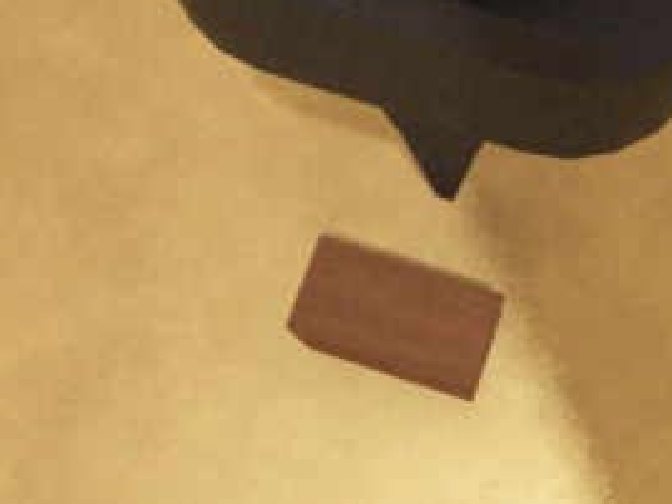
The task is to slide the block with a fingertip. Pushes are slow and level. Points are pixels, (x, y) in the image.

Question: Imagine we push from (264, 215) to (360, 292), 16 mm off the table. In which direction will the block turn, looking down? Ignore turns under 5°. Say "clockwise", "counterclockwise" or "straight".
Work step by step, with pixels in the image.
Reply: In the image, it goes mostly right.
The center of mass is at (400, 323).
The push's line passes through the center of mass.
Pushing right, through the center of mass, slides it with almost no turn.
Answer: straight
